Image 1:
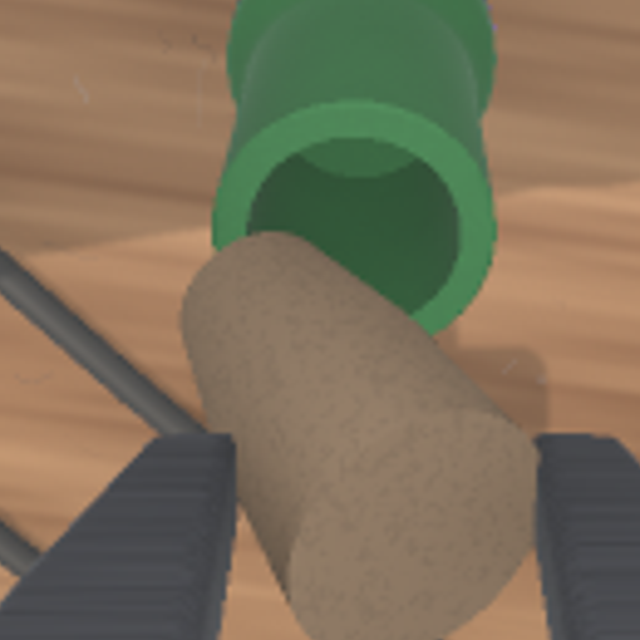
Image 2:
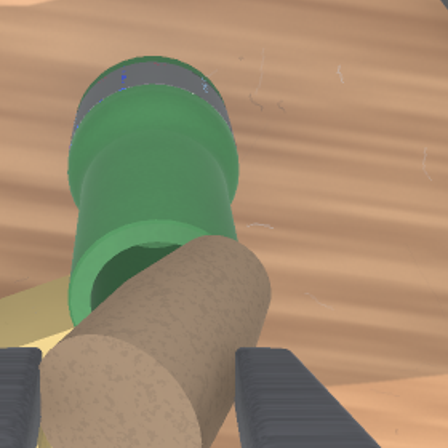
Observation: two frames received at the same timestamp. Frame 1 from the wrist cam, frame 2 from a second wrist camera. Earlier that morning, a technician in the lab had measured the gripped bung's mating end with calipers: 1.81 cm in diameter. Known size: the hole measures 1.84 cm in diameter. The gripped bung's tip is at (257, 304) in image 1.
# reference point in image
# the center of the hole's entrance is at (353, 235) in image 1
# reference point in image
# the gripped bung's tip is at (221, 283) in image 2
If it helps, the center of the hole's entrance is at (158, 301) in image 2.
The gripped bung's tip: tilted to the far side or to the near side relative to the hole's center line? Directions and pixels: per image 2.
far side
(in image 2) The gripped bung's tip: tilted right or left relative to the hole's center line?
right
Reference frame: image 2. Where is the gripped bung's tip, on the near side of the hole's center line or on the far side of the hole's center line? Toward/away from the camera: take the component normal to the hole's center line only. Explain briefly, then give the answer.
Image 2: tip at (221, 283), hole at (158, 301)
Image 1: tip at (257, 304), hole at (353, 235)
Let g be the gap along the axis, d the offset away from image 2's camera, and s the offset to the right in image 2
s ≈ 8.6 mm
In image 2 it looks -2.1 mm out along the axis: 0.55 g + 0.84 d - 0.05 s = -2.1
In image 1 it looks 6.1 mm out along the axis: 0.47 g - 0.87 d + 0.13 s = 6.1
Solving: g = 3.1 mm, d = -4.0 mm
Answer: near side
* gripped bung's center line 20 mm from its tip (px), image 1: (355, 443)
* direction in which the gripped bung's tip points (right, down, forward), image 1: [-0.44, -0.32, 0.84]
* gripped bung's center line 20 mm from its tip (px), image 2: (157, 365)
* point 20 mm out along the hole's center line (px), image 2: (161, 400)
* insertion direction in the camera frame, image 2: [0.00, -0.31, 0.95]
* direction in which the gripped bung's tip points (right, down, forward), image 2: [0.44, -0.25, 0.87]
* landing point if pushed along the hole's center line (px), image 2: (219, 270)
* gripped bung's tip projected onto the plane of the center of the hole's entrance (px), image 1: (260, 285)
